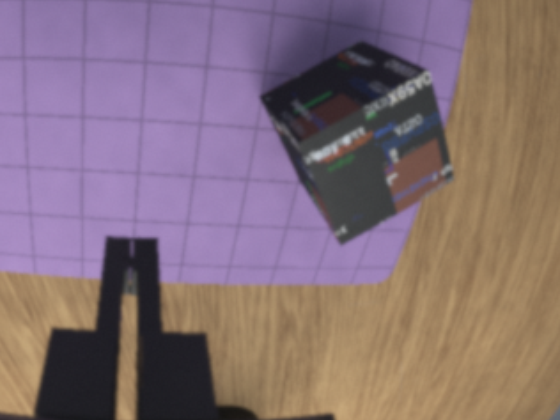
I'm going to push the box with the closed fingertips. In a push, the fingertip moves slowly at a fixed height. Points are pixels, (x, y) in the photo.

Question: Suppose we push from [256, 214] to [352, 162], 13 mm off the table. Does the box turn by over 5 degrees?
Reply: Yes
